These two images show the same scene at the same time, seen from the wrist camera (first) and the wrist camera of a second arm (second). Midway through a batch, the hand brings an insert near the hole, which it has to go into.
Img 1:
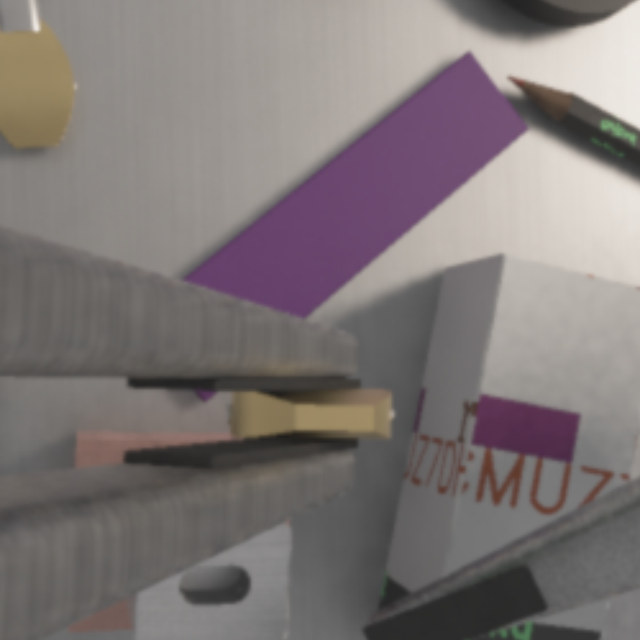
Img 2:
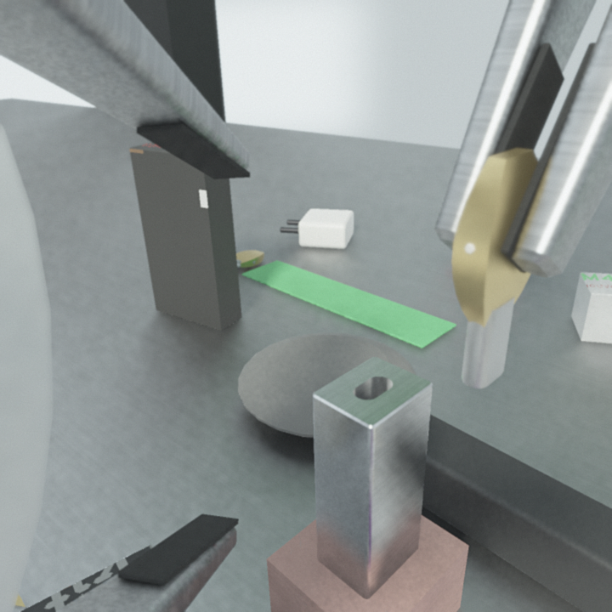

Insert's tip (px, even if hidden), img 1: (275, 404)
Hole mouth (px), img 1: (215, 585)
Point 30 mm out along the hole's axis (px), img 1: (244, 632)
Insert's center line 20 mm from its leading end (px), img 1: (304, 411)
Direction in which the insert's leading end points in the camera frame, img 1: [-0.34, 0.02, 0.94]
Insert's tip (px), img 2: (482, 375)
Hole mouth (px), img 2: (373, 387)
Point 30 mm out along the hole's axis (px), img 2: (376, 259)
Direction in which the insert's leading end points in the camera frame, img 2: [0.03, 0.90, 0.44]
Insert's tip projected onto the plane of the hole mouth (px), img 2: (471, 456)
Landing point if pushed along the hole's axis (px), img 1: (255, 400)
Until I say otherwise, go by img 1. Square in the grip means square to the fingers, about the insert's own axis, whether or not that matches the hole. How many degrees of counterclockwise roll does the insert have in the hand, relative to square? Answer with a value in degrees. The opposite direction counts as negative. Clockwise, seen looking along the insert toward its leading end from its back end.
0
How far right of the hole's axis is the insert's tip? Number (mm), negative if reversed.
5.6
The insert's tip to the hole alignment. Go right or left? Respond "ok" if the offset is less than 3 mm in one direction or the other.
Left
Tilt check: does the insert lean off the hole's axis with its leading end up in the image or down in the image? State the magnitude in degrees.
0 degrees
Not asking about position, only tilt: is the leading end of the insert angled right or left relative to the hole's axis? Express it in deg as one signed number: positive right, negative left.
0
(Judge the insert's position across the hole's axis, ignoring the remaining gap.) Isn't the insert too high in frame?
Yes
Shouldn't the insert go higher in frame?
No
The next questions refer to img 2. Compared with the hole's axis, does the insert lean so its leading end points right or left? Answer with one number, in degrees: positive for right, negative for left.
0
